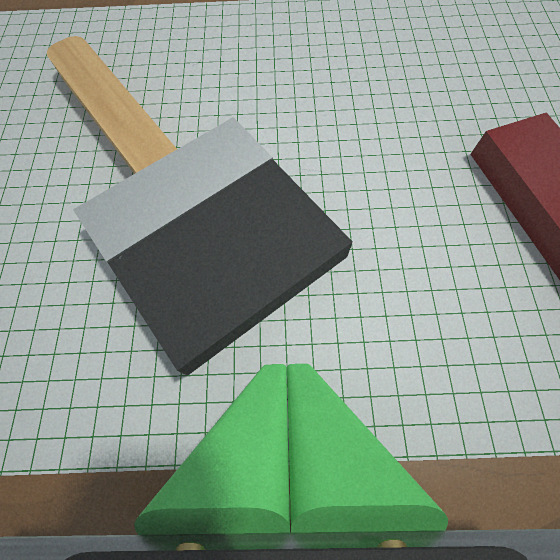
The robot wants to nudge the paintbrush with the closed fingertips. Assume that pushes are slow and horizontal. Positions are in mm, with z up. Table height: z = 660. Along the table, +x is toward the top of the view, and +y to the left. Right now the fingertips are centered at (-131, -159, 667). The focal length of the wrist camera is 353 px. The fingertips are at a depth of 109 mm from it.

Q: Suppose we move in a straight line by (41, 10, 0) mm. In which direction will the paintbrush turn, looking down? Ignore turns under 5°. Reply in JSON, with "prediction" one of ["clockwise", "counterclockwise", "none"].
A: {"prediction": "counterclockwise"}
